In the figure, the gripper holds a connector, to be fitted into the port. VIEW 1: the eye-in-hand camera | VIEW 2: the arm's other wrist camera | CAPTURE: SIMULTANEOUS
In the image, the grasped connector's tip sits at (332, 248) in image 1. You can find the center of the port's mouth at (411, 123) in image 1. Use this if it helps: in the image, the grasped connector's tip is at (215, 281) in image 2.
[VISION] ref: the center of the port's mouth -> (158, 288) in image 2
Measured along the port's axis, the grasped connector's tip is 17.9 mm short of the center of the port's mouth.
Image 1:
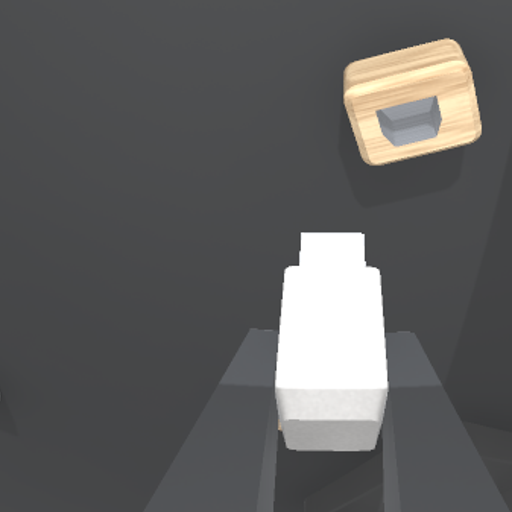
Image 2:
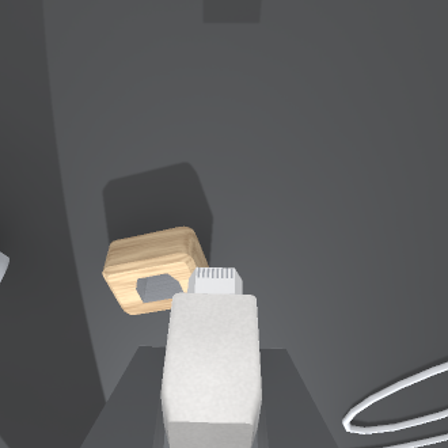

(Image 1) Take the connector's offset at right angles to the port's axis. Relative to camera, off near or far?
Far
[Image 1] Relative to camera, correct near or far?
Near
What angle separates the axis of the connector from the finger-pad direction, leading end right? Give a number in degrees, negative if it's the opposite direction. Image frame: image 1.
-1
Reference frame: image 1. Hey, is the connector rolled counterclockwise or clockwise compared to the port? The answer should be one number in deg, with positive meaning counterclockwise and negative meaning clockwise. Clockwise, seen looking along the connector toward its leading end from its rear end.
-17
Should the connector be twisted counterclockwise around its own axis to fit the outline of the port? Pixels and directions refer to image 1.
yes
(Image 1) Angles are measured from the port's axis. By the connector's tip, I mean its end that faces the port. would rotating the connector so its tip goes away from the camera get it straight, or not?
yes
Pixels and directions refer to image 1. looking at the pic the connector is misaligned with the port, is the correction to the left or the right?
to the right
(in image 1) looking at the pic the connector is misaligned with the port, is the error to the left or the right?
to the left
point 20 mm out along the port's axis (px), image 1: (421, 176)
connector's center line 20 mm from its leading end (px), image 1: (331, 322)
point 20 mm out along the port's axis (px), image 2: (151, 339)
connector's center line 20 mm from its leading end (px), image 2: (213, 343)
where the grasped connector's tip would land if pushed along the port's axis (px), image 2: (215, 235)
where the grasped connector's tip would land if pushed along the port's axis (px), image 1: (333, 197)
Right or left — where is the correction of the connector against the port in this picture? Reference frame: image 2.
Left
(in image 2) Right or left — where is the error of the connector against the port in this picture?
Right
